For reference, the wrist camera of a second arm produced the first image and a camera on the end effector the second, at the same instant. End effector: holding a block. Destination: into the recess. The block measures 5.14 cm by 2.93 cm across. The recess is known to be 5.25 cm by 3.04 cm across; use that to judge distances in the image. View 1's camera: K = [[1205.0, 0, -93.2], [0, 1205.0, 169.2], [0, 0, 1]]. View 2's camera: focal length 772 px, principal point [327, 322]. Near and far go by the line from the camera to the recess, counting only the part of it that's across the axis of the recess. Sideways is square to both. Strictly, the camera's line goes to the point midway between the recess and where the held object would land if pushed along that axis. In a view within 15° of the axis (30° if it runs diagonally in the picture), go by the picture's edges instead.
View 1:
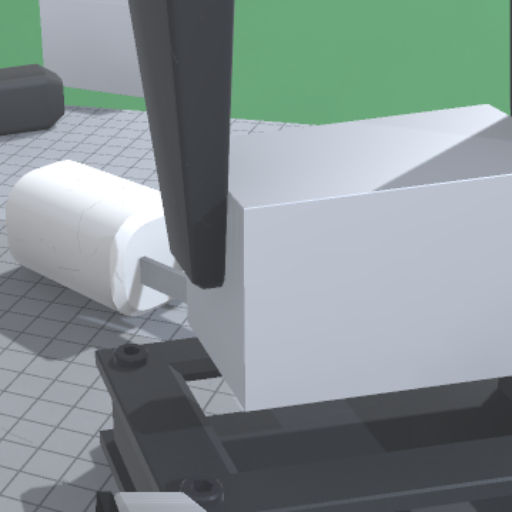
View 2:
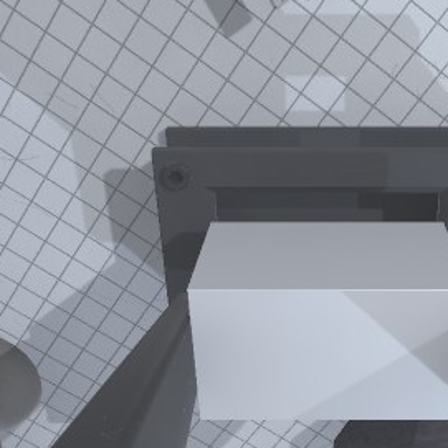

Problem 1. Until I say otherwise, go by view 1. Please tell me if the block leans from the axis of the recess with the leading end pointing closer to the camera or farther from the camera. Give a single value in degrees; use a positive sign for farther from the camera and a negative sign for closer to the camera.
0
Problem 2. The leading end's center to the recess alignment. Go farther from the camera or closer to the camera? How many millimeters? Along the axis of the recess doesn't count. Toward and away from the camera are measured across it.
1.9 mm farther
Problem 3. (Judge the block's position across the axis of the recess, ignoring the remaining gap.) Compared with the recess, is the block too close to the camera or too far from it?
Too close
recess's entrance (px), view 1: [362, 391]
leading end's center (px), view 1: [369, 343]
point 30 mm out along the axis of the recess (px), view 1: [366, 227]
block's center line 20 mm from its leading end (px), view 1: [373, 231]
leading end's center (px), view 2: [327, 282]
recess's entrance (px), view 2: [327, 255]
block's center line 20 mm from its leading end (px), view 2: [327, 324]
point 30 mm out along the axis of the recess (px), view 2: [327, 315]
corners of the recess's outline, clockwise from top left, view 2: [213, 195], [440, 195], [432, 311], [222, 311]
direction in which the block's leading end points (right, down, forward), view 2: [0.00, -0.49, 0.87]
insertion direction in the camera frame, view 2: [0.00, -0.49, 0.87]
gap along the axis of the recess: 10.2 mm
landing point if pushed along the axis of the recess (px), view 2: [327, 263]
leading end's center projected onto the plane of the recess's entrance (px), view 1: [367, 398]
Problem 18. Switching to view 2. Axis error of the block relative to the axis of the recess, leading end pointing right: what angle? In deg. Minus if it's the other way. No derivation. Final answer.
0
